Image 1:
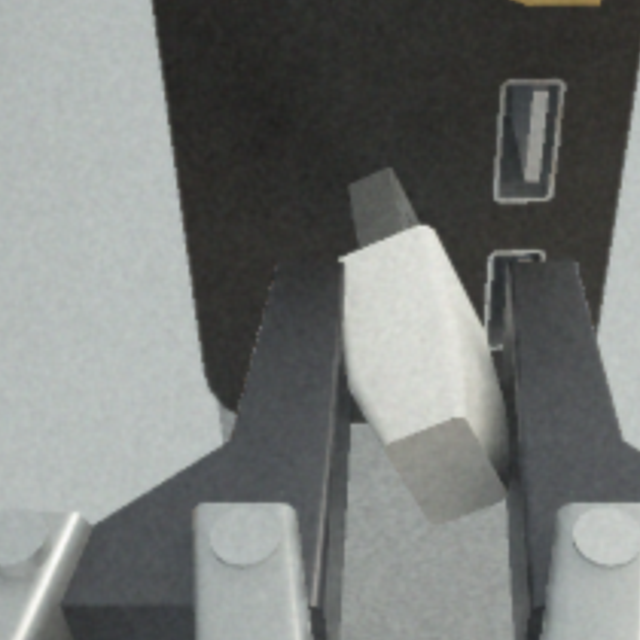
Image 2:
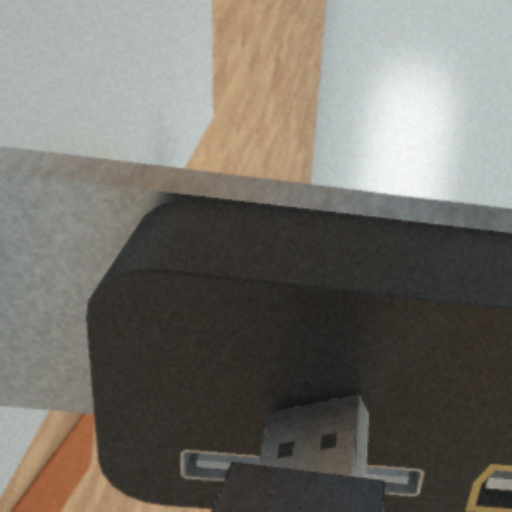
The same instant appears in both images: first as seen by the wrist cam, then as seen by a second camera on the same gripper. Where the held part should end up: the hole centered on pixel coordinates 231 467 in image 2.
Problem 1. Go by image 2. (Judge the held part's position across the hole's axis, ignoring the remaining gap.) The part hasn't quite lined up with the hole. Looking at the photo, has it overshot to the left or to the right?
It has overshot to the right.
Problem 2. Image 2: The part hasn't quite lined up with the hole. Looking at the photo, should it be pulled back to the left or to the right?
It should be pulled back to the left.
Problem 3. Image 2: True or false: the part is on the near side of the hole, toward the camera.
True
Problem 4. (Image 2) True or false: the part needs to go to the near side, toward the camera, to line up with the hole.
False
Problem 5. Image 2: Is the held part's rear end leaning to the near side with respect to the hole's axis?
No
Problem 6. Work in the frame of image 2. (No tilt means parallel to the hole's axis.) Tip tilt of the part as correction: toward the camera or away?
As correction, the tip should be tilted 4° away from the camera.
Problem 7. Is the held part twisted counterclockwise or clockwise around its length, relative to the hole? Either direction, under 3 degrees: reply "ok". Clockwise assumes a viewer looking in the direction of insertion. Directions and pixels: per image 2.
Counterclockwise
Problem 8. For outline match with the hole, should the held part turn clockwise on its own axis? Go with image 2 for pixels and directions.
Yes
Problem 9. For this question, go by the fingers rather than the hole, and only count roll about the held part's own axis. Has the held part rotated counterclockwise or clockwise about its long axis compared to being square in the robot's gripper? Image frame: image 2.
Counterclockwise
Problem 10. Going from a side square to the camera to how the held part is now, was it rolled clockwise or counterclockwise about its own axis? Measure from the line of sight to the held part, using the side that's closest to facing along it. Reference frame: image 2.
Counterclockwise
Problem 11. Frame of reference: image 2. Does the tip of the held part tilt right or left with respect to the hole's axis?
Left
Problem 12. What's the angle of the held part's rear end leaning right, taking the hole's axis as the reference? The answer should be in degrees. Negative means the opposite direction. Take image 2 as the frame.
+3
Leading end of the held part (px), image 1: [393, 222]
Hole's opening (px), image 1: [513, 301]
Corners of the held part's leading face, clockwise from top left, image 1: [345, 184], [390, 165], [437, 258], [395, 276]
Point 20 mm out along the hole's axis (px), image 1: [540, 445]
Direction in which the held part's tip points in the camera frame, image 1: [-0.14, -0.67, 0.73]
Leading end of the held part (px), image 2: [318, 412]
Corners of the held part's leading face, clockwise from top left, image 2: [267, 411], [359, 392], [369, 414], [280, 432]
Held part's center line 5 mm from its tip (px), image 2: [314, 450]
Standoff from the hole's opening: 0.03 cm
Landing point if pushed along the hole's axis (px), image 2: [319, 410]
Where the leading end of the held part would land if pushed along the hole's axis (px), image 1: [393, 220]
